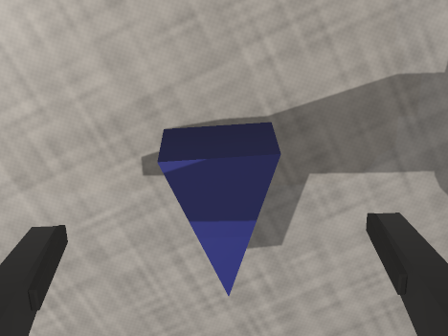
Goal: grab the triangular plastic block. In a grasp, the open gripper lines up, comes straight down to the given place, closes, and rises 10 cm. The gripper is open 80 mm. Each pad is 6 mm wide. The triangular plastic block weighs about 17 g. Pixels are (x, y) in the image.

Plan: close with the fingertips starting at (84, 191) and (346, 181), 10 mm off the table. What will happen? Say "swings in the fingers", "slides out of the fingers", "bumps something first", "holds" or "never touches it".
holds
